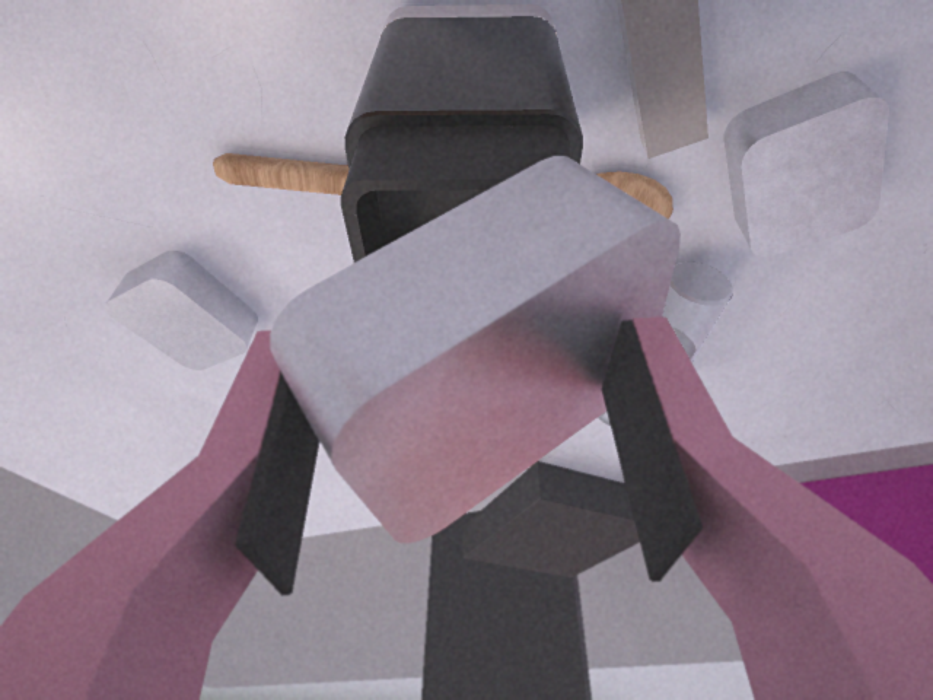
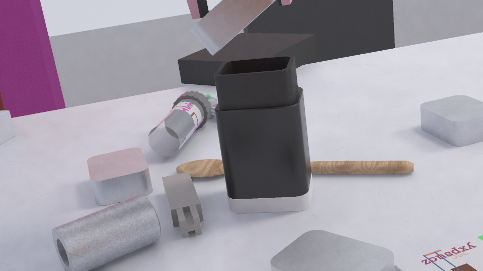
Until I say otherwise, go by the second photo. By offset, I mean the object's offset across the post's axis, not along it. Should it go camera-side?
No.

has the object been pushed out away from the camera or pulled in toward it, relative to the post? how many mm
pulled in toward the camera, 8.8 mm

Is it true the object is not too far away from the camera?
Yes

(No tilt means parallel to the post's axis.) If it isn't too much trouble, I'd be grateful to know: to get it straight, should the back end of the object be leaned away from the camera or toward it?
Toward

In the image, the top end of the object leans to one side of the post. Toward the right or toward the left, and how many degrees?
Toward the left, 34°

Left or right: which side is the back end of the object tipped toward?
Left

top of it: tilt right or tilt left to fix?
right

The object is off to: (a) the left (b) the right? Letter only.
a

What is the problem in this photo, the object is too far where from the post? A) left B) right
A
